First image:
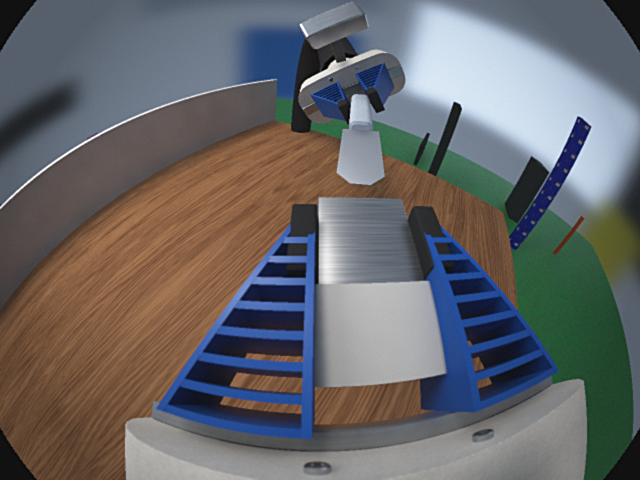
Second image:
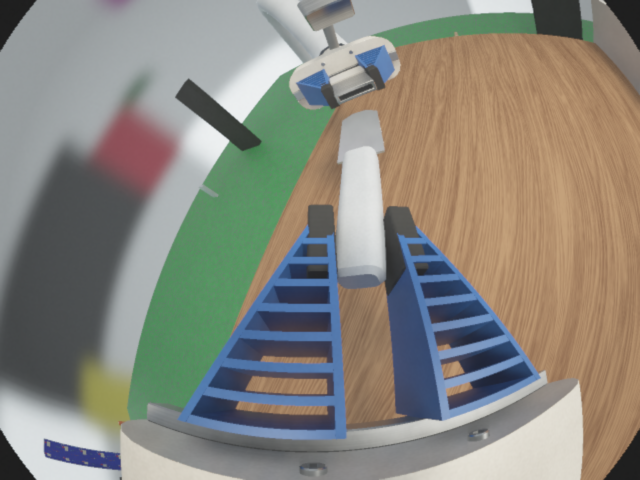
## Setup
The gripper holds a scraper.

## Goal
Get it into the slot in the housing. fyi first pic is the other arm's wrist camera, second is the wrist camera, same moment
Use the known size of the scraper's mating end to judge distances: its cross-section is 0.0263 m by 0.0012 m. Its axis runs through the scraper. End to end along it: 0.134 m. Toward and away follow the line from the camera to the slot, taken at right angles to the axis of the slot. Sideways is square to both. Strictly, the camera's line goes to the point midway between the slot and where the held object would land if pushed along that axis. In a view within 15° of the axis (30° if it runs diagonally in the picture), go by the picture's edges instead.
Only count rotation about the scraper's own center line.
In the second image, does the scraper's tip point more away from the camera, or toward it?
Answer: away

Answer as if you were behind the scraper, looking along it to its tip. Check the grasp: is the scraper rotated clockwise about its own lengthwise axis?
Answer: no
